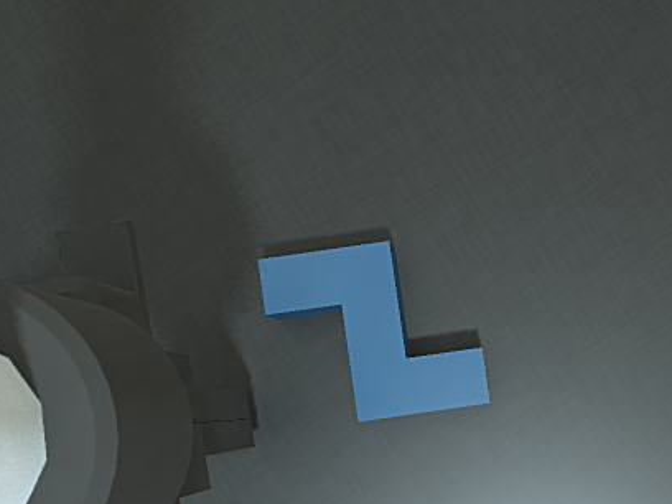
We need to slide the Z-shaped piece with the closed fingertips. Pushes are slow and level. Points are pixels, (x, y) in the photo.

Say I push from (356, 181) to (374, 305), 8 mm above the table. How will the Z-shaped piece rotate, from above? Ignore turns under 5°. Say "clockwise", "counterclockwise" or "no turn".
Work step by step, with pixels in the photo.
In the photo, it goes mostly down.
The center of mass is at (377, 333).
The push's line passes through the center of mass.
Pushing down, through the center of mass, slides it with almost no turn.
Answer: no turn
